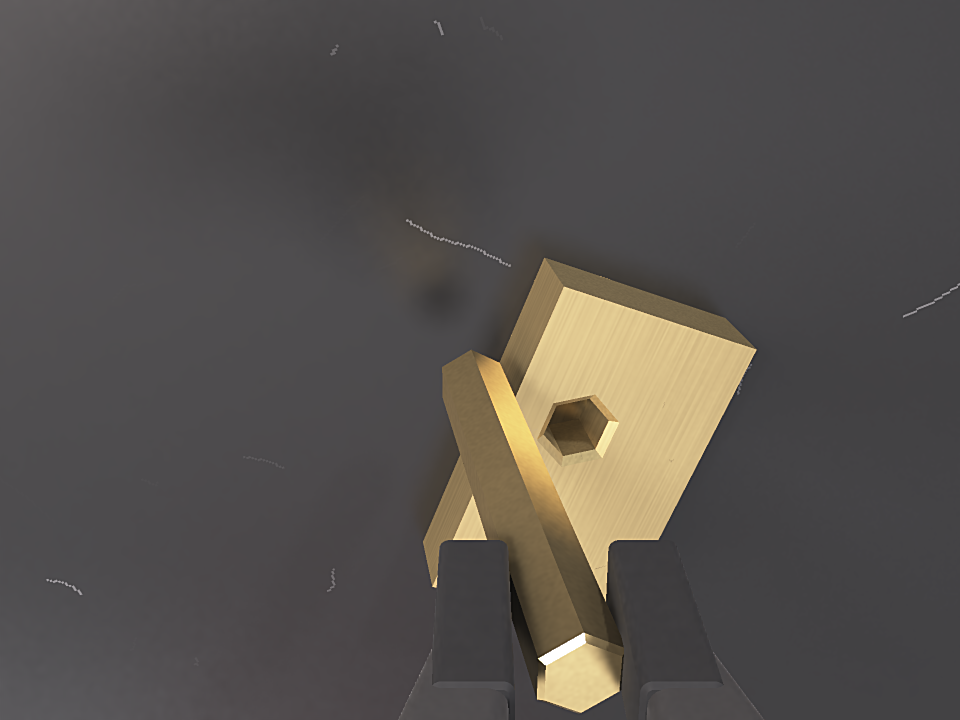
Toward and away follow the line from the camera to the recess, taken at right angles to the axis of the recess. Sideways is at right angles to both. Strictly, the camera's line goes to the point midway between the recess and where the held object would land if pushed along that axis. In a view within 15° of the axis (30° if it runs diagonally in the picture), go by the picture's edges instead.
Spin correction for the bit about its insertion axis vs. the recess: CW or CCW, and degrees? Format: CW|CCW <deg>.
CW 21

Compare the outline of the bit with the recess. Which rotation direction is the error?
Counterclockwise

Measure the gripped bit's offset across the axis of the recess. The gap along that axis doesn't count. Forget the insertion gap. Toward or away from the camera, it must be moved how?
Away from the camera

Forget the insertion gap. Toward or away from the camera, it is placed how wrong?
Too much toward the camera

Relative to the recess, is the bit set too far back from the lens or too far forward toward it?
Too far forward toward the lens, 18.2 mm.

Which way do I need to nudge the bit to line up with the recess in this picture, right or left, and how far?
Right, 11.7 mm

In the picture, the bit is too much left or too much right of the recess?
Too much left
